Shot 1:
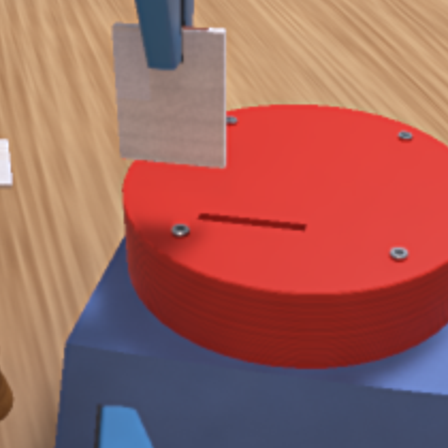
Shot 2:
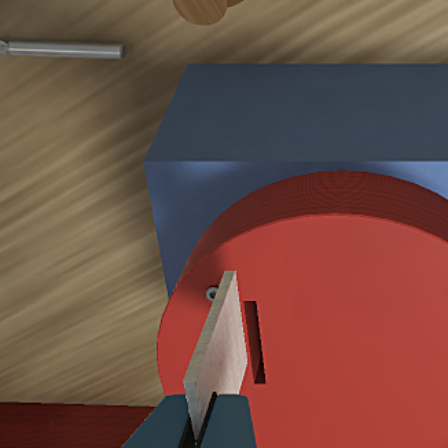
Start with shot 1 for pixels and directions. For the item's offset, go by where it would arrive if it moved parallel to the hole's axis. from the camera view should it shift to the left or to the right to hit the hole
to the right

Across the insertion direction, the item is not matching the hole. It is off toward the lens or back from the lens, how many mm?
Back from the lens, 4.5 mm.
